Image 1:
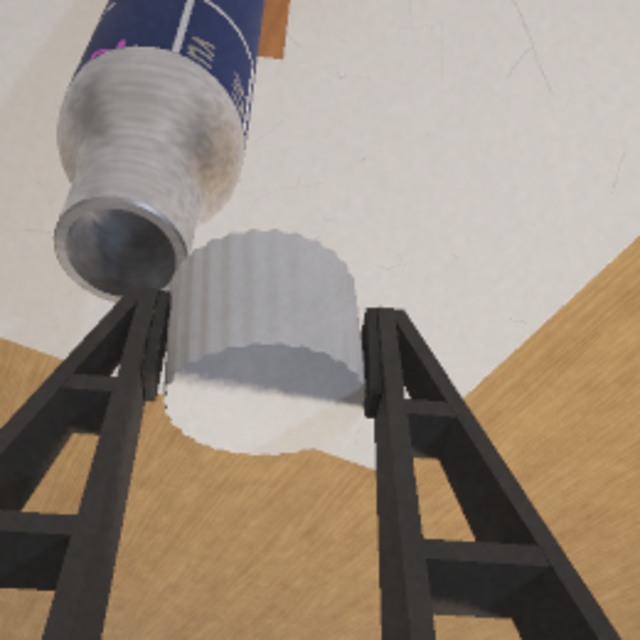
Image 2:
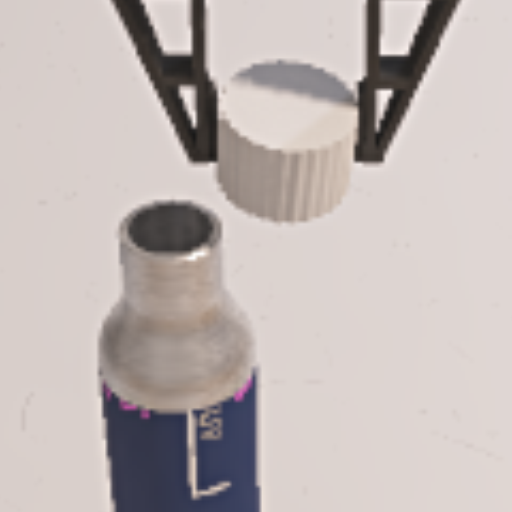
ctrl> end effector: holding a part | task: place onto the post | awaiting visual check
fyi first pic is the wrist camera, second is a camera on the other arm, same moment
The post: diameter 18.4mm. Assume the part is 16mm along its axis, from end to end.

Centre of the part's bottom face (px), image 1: (263, 297)
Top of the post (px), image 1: (121, 255)
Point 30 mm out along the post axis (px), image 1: (73, 424)
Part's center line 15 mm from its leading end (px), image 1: (265, 395)
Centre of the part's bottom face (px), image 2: (282, 176)
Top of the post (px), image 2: (170, 228)
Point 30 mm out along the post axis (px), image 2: (161, 83)
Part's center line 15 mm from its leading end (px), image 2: (289, 111)
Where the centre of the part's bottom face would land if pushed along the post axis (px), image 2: (282, 219)
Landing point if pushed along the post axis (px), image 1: (267, 252)

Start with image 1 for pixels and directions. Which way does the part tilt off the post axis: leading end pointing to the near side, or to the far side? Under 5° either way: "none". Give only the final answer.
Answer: Near side

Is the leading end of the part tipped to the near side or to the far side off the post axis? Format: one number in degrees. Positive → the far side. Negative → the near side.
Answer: -6.8

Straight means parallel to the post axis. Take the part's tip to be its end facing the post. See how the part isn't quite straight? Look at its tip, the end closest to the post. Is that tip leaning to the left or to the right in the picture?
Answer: Left

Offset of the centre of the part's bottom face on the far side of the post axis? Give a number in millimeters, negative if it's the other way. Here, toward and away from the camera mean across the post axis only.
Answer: -5.9

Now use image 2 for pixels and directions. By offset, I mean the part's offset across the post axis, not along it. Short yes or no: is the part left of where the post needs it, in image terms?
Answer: No

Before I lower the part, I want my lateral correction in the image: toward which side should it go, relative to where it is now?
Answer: The left.

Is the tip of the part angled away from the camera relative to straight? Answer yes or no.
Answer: yes

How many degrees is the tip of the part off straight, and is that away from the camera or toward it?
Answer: 7.8°, away from the camera
